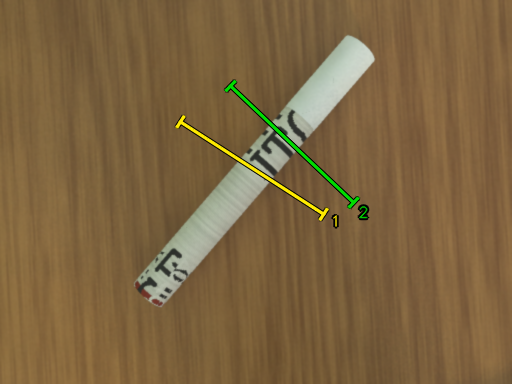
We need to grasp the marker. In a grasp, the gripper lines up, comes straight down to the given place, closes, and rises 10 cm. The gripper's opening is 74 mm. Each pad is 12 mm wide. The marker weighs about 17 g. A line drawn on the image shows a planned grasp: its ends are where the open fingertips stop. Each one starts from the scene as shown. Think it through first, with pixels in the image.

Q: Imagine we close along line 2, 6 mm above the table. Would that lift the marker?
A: Open fingertips: (230, 85) and (353, 202)
Way in: clear.
The fingers overlap it by 10 mm from their tips.
Width at the pads: 15 mm
Once gripped, the pads press on it head-on.
Weight: about 17 g
Center of mass: (254, 170), 20 mm horizontally from the middle of where it's gripped
The pads can hold that.
Answer: Yes.

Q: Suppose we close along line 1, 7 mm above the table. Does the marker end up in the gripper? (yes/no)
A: Open fingertips: (180, 121) and (323, 214)
Way in: clear.
The fingers overlap it by 9 mm from their tips.
Width at the pads: 15 mm
Once gripped, the pads press on it about 10° from head-on.
Weight: about 17 g
Center of mass: (254, 170), 1 mm horizontally from the middle of where it's gripped
The pads can hold that.
Answer: yes
